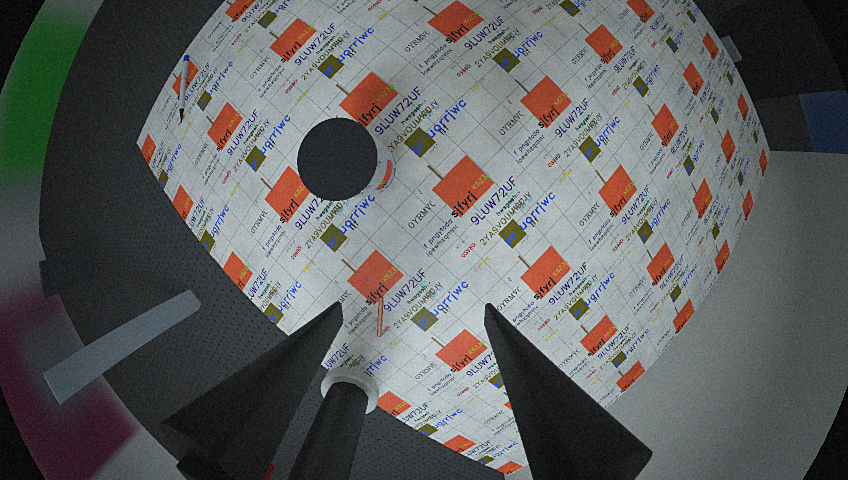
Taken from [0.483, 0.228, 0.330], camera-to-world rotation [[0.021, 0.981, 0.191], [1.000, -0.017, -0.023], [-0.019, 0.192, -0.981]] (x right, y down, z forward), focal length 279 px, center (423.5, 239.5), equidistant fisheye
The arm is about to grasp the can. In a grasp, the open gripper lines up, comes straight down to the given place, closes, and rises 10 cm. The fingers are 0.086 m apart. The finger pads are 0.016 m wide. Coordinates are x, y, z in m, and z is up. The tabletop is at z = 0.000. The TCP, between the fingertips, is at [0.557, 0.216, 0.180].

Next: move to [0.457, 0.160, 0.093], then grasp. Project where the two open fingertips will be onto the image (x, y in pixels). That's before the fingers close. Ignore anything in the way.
[305, 161] and [399, 156]

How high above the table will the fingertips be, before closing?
0.093 m

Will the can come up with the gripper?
Yes

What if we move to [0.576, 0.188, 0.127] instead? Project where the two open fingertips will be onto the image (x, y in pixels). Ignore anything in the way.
[330, 303] and [435, 306]

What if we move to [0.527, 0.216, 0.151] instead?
[350, 253] and [478, 253]

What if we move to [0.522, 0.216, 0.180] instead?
[336, 256] and [487, 256]

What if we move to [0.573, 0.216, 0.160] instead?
[353, 319] and [477, 320]

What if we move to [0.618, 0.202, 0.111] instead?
[357, 338] and [451, 340]

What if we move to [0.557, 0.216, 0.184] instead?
[340, 314] and [485, 316]

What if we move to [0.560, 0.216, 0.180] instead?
[343, 316] and [484, 318]

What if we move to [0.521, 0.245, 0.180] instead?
[384, 254] and [534, 254]
